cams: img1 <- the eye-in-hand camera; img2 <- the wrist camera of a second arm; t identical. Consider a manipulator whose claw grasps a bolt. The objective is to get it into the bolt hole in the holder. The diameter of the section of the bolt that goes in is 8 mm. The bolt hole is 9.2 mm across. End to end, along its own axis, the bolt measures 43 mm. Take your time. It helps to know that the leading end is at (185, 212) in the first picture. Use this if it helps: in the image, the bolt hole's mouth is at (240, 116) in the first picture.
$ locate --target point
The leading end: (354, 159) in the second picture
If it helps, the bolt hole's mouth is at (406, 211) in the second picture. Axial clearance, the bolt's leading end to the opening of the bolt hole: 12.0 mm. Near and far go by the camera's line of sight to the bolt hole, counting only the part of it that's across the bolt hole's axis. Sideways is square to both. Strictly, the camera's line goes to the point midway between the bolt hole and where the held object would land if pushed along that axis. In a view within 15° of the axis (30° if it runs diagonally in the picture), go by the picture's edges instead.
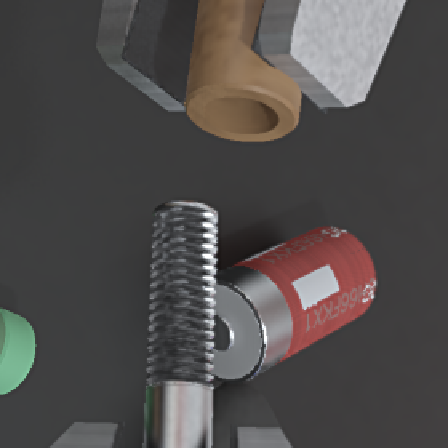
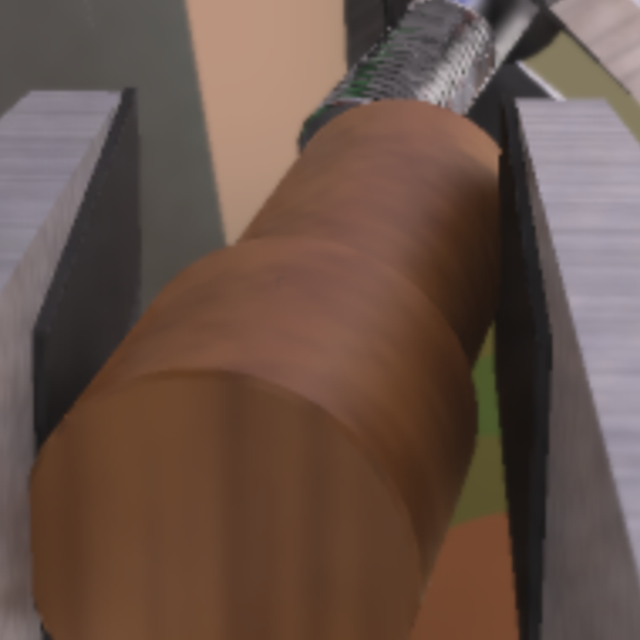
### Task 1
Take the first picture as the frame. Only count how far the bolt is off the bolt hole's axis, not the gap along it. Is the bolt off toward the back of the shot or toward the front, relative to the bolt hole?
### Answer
Toward the back
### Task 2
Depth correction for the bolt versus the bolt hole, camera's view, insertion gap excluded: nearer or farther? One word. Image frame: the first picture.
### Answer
nearer
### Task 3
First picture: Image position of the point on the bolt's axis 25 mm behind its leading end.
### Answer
(178, 417)
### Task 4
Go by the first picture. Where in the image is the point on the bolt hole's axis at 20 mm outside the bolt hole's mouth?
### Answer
(219, 275)
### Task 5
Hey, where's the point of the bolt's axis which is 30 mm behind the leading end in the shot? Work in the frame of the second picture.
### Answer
(470, 15)
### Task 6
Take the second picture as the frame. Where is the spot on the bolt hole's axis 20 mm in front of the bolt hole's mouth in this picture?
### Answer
(462, 109)
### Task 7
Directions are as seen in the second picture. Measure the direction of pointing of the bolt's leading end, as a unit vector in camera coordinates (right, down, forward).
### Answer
[-0.27, 0.34, -0.90]
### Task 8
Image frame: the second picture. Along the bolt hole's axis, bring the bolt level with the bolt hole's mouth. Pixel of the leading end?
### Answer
(312, 224)
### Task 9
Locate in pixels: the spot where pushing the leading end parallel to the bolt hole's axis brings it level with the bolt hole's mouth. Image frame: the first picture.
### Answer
(198, 120)
